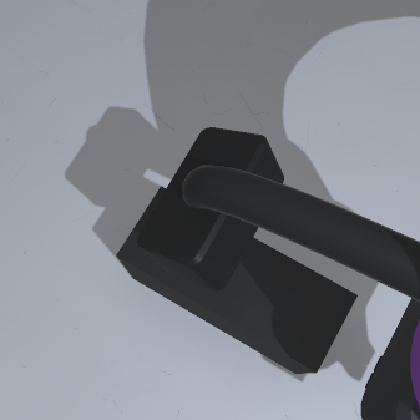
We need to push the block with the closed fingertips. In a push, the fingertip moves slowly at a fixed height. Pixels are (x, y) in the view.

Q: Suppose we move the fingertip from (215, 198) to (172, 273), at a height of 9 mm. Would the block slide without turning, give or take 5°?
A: No.
